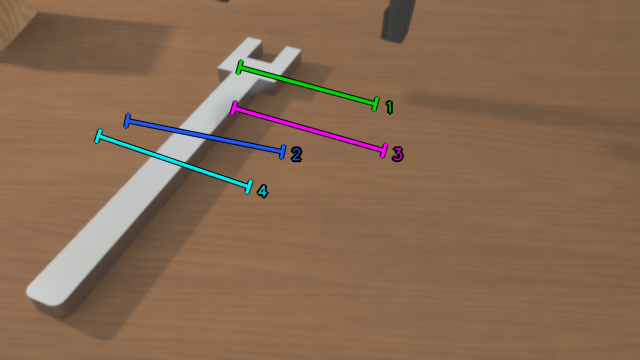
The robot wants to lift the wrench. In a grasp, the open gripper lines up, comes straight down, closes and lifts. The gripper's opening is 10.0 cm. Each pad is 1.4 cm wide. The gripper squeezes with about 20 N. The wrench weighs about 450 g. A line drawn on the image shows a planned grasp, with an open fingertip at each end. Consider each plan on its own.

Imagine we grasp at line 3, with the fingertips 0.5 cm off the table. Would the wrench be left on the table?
Yes.

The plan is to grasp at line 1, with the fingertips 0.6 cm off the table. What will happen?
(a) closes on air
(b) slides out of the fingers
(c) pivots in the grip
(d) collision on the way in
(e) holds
d
